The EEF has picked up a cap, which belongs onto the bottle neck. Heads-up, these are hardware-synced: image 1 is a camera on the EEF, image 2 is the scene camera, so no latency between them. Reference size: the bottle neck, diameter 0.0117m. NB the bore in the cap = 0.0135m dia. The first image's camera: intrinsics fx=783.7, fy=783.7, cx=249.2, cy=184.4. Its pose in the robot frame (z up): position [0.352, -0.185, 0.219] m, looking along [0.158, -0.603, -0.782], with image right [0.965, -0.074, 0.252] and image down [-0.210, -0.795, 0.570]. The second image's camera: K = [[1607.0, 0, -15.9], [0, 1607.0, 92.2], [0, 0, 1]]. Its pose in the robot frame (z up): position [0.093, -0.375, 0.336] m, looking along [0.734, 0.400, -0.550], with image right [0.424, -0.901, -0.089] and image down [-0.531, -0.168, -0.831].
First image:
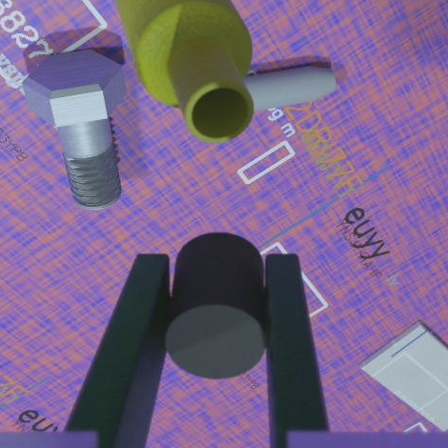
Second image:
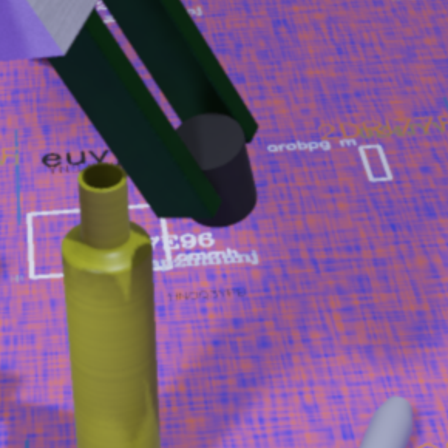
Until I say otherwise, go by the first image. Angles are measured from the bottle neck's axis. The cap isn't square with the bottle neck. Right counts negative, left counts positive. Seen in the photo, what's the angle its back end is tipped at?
13°
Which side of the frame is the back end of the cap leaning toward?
Left
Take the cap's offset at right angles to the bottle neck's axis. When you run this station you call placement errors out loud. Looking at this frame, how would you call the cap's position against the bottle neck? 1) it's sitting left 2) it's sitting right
1
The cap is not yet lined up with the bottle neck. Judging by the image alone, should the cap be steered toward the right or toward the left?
Toward the right
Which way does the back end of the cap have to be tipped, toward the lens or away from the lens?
Away from the lens
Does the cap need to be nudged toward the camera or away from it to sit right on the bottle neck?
Toward it
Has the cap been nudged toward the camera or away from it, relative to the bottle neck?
Away from it
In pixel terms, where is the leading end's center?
(219, 267)
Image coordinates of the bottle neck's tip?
(220, 113)
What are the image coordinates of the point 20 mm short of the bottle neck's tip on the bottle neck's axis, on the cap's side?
(251, 182)
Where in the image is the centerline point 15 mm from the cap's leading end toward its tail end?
(216, 323)
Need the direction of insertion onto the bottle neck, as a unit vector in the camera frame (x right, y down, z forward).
[-0.25, -0.57, 0.78]
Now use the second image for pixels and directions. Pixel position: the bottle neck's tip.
(102, 176)
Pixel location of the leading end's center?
(221, 200)
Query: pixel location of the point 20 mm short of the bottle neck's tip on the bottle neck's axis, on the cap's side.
(98, 105)
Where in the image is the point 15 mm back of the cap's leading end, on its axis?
(209, 156)
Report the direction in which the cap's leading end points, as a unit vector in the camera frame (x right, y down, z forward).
[0.27, 0.69, 0.68]
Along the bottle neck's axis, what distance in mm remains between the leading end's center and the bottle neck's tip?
3.2 mm
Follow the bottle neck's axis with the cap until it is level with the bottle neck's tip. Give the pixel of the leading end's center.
(221, 211)
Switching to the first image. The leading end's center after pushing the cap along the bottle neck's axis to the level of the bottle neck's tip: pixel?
(215, 255)
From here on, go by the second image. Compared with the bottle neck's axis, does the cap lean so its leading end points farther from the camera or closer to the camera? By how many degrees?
farther, 12 degrees
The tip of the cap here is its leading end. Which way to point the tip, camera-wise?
Toward the camera.
